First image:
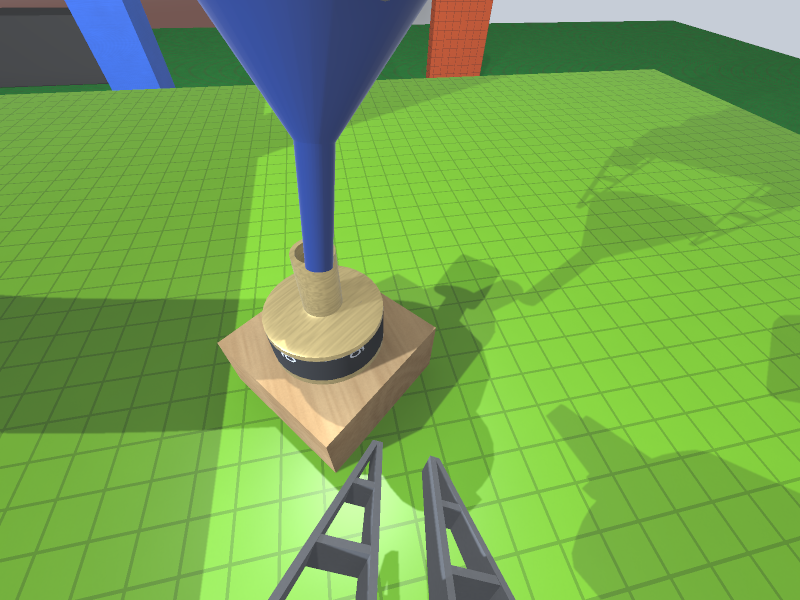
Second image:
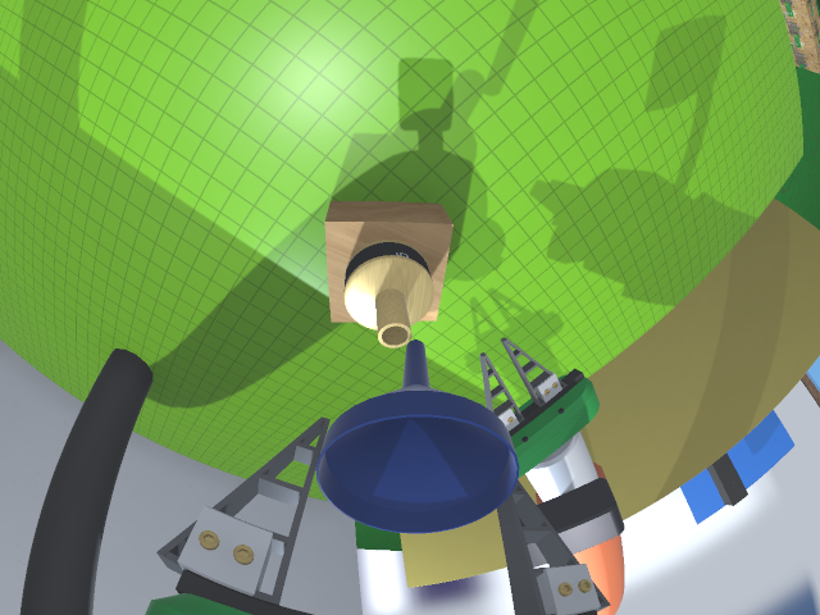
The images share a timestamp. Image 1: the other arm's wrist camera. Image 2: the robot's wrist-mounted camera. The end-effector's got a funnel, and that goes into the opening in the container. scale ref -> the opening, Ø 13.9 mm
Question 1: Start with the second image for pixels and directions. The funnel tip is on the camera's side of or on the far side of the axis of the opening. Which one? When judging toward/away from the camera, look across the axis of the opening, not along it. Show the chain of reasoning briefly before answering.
The second image: tip at [415, 347], opening at [394, 336]
The first image: tip at [319, 266], opening at [312, 251]
Let g be the gap along the axis, d the offset away from the second image's camera, and s the offset to the right in the second image
s ≈ 9.7 mm
In the second image it looks 7.8 mm out along the axis: 0.69 g + 0.72 d - 0.03 s = 7.8
In the first image it looks -5.7 mm out along the axis: 0.76 g - 0.46 d - 0.45 s = -5.7
Solving: g = 3.2 mm, d = 8.2 mm
Final answer: far side
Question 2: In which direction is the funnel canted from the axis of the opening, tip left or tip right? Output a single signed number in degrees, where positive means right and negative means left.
6
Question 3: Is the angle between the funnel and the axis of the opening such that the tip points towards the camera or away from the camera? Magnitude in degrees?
away, 18°
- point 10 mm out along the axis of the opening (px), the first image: [308, 230]
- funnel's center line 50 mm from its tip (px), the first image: [313, 111]
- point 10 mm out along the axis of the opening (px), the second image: [396, 349]
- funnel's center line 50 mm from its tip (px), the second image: [416, 408]
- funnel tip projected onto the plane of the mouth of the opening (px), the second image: [414, 343]
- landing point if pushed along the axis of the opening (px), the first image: [320, 272]
